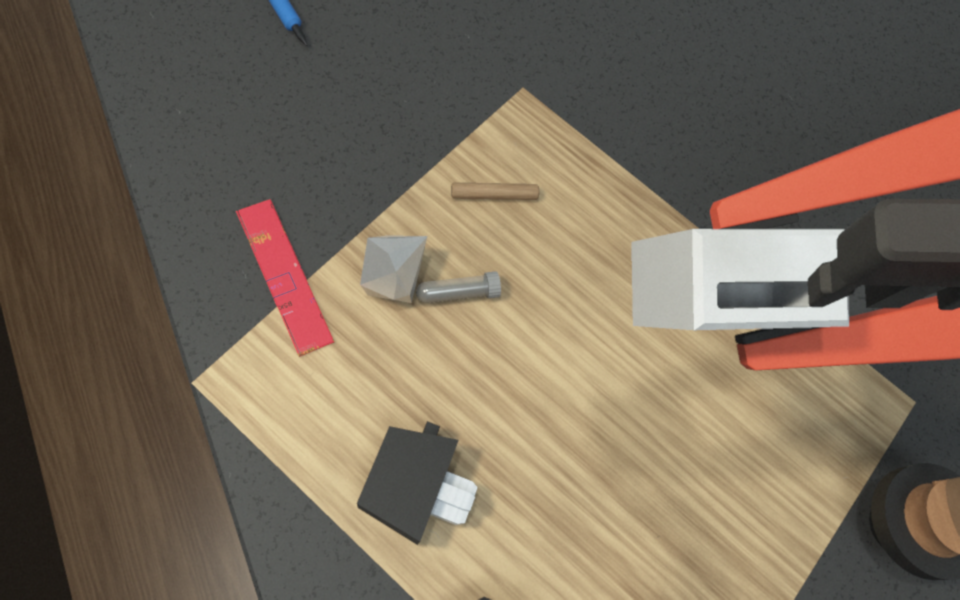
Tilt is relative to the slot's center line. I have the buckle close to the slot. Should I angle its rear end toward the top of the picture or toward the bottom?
Bottom

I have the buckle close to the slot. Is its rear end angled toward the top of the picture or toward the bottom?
Top

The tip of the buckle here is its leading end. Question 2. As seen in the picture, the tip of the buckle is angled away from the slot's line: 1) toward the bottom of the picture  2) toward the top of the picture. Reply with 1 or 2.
1

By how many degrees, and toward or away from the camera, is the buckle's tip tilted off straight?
15.8 degrees, away from the camera.

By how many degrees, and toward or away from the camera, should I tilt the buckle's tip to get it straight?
15.8 degrees, toward the camera.

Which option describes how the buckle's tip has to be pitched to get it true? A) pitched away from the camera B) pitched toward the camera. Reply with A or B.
B

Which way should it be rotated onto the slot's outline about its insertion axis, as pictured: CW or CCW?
CCW

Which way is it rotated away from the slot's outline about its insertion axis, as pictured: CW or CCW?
CW

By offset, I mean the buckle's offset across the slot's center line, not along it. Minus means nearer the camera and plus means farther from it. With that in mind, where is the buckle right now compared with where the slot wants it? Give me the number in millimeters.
-5.4 mm
